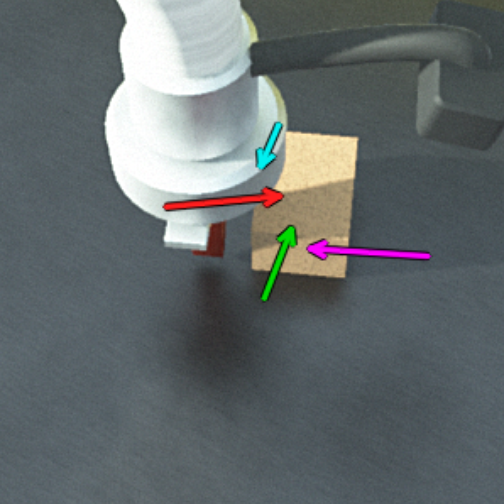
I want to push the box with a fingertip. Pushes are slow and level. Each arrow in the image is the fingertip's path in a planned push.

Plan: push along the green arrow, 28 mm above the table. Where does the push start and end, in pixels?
From (264, 298) to (291, 229)

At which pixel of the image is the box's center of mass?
(304, 203)

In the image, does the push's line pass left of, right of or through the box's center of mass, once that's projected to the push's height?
Through it

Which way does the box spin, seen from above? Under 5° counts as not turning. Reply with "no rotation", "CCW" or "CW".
no rotation
